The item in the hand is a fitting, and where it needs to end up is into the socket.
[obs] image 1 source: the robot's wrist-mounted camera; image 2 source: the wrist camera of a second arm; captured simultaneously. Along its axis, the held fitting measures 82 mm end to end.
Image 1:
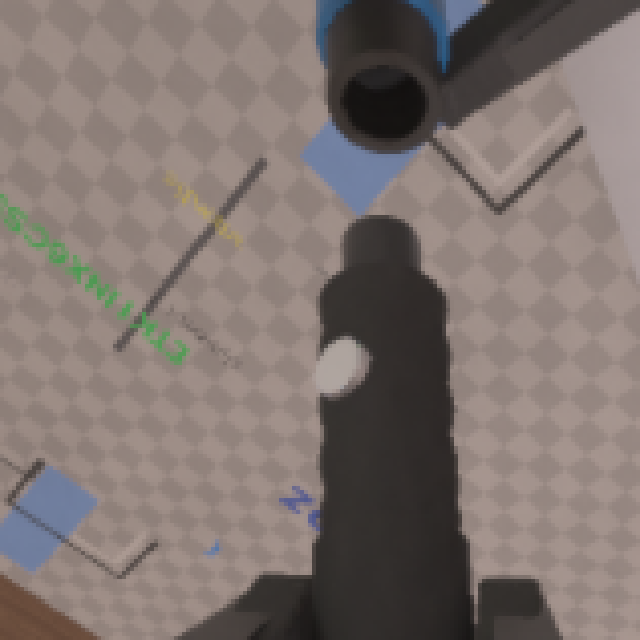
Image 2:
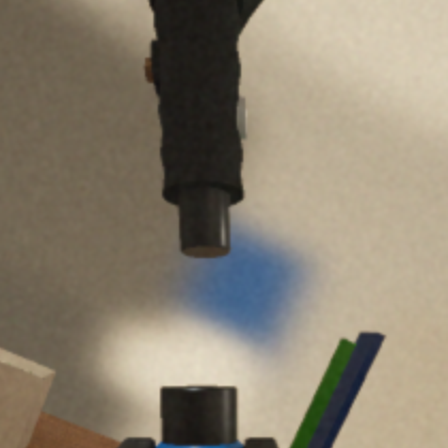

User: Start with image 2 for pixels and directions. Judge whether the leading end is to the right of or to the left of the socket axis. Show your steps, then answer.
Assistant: Leading end at (205, 252), socket at (198, 386)
Gap along the axis ≈ 29.5 mm
Pushed straight in, it lands at (208, 386)
Its miss has a component of 9.3 px to the right
Scale that way ≈ 4.3 px/mm
Offset = 9.3 / 4.3 = 2.2 mm
So: Right

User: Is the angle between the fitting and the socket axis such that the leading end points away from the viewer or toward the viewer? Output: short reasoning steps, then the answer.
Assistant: If it were straight, the fitting would be seen about 101° from end-on
It's seen about 103° from end-on
Its tail end leans 103 - 101 = 2° away from the viewer, so its leading end points toward the viewer
So: Toward
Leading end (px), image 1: (381, 243)
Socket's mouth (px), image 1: (385, 106)
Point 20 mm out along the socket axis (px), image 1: (390, 202)
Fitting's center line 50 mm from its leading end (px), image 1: (391, 557)
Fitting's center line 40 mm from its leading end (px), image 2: (198, 51)
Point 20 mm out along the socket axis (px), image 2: (196, 297)
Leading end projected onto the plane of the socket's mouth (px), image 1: (375, 97)

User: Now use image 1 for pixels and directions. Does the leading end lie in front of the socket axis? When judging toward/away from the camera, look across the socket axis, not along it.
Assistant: Yes

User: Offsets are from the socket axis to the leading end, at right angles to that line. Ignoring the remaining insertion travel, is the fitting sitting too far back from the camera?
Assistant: No.
